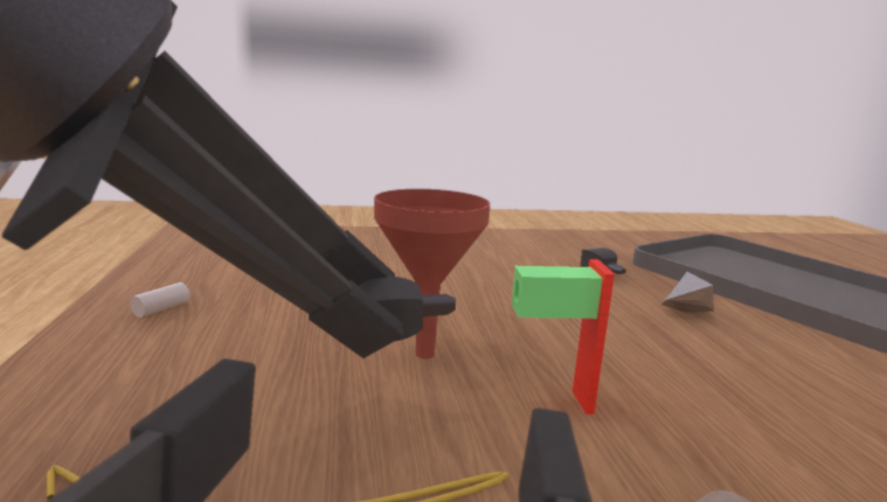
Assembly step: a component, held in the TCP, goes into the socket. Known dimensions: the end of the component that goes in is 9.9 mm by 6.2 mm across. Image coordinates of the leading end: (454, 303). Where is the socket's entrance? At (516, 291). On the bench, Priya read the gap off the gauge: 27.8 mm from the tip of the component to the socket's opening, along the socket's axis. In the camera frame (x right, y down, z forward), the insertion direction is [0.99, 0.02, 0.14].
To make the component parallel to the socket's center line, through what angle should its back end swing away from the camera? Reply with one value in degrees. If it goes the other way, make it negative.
3.9
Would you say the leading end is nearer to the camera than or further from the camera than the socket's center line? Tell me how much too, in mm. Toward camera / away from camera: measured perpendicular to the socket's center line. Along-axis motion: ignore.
Unclear from this view: probably between 4.0 mm nearer and 6.0 mm further. A closer look or another angle would help.
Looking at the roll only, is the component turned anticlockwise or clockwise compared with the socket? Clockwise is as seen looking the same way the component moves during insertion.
clockwise
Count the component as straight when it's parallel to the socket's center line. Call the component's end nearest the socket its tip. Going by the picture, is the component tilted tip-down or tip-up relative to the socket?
tip-up
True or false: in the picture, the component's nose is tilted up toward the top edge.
True
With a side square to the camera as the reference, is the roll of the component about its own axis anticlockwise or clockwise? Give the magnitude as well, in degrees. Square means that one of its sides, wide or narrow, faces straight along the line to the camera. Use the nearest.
clockwise, 32.0 degrees
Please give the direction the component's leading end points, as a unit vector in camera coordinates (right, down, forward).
[0.98, -0.06, 0.21]
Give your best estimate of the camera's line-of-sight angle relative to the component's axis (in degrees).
79.0 degrees
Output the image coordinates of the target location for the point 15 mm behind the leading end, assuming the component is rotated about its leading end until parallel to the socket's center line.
(420, 303)
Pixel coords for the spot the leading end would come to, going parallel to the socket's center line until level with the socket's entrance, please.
(517, 304)
